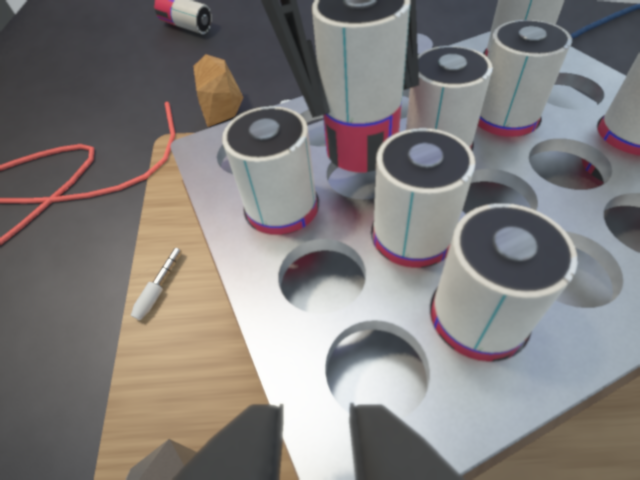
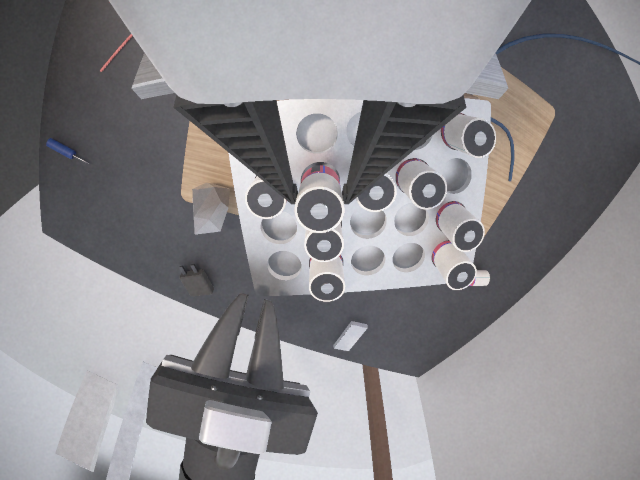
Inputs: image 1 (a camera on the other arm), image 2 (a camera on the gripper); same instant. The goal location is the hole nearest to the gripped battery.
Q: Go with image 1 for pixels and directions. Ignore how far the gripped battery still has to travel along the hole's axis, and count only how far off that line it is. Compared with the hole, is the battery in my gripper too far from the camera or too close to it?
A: It's too far from the camera.
